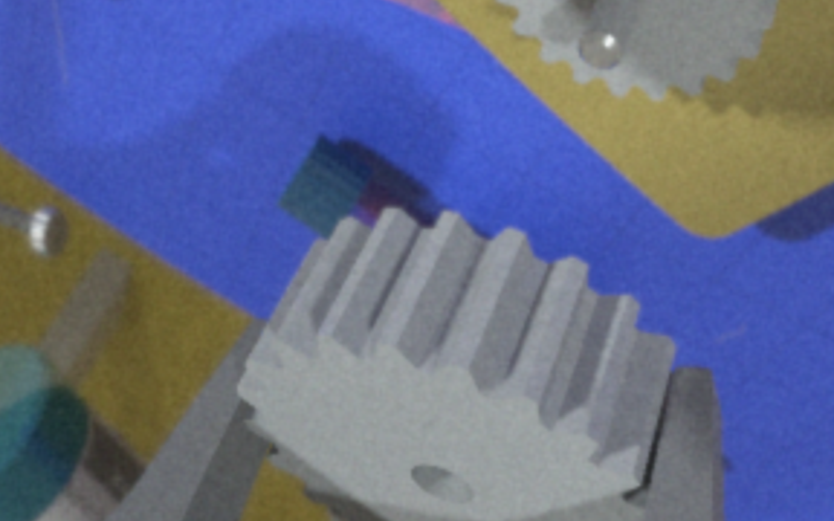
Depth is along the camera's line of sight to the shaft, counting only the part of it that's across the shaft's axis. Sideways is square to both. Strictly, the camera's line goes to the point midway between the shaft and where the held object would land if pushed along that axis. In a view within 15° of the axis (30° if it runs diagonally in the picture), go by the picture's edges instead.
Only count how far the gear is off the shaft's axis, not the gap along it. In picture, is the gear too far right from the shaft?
Yes

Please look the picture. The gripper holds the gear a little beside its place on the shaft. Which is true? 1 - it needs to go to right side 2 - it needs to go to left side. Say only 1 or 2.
2

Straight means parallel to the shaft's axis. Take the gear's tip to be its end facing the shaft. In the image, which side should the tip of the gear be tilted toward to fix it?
Left

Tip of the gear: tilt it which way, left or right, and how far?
1.6° to the left

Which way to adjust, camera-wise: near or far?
Near.

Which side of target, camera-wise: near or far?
Far.
